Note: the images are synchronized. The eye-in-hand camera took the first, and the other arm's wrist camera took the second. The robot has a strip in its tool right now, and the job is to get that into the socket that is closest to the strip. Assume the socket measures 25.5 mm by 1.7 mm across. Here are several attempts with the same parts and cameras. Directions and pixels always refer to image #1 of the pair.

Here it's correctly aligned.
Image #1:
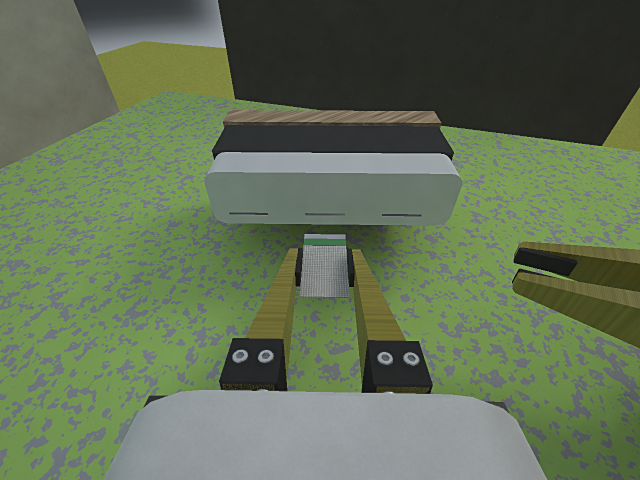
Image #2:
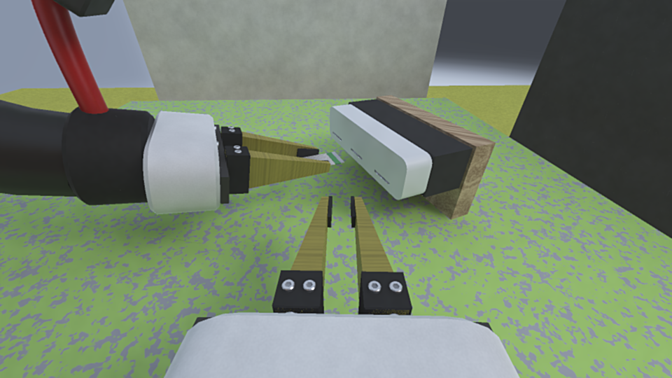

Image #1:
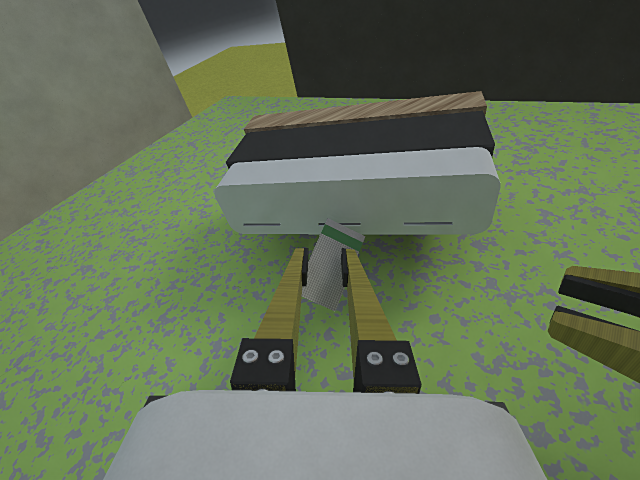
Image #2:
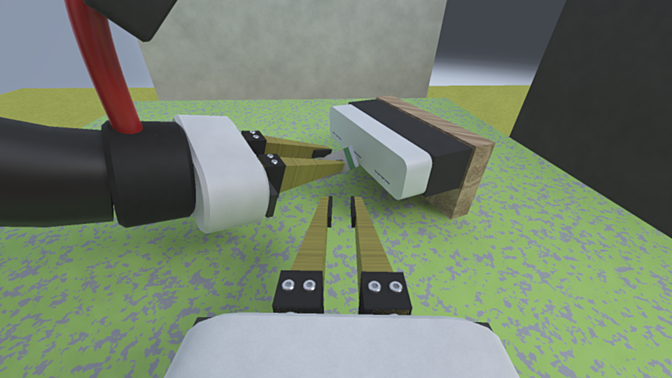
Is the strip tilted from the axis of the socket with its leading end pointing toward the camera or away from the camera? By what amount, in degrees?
toward, 28 deg
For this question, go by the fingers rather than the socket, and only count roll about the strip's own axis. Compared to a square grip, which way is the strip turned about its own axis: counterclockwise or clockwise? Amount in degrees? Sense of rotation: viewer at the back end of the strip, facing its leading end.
clockwise, 15 deg
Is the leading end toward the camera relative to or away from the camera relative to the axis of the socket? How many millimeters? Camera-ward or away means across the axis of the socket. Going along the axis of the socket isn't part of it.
toward, 2 mm
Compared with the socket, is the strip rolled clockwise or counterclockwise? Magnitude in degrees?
clockwise, 33 deg
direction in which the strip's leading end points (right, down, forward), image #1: [0.39, -0.89, 0.25]
